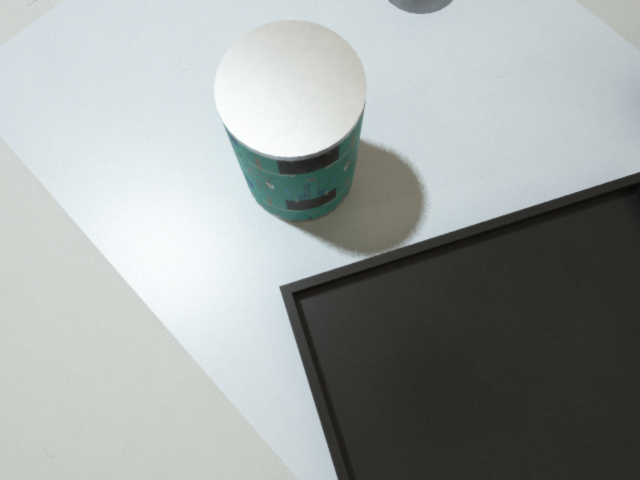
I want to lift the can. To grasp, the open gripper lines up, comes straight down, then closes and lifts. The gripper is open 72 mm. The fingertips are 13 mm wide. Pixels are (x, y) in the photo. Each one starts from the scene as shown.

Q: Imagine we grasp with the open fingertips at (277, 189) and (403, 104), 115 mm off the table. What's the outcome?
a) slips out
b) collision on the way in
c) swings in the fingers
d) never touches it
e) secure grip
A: d

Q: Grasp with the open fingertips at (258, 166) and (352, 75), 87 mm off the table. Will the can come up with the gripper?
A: No.
